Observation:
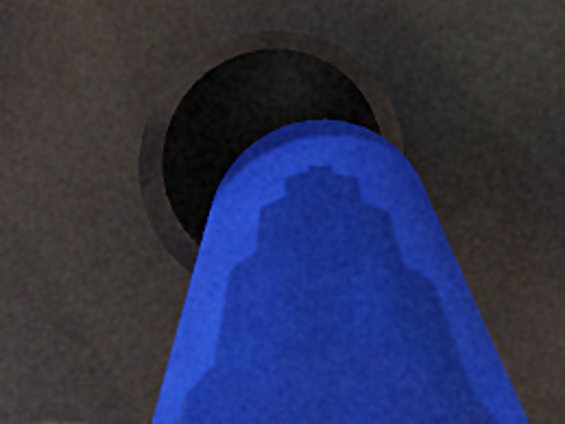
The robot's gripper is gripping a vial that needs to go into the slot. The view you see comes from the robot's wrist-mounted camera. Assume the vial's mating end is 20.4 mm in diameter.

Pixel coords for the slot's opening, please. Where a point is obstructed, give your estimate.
(272, 163)

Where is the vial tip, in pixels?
(320, 228)

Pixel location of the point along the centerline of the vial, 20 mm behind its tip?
(327, 315)

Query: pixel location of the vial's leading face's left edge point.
(220, 230)

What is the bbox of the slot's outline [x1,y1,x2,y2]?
[160, 51, 383, 277]

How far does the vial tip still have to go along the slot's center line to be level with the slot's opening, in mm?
Hard to tell from nearly end-on: probably 0 to 11 mm. A side view would settle it.

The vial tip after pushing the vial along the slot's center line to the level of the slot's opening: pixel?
(320, 208)

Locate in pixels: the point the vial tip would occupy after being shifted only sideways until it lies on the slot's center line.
(269, 179)

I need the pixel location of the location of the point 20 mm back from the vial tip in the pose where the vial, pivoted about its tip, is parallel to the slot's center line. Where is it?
(321, 298)

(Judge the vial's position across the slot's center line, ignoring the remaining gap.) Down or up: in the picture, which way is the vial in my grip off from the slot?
down

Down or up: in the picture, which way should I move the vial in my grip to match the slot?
up

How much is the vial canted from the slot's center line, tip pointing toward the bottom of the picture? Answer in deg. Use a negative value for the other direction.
-4

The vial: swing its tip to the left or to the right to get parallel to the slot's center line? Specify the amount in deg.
1° right

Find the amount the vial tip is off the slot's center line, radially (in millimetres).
6.5
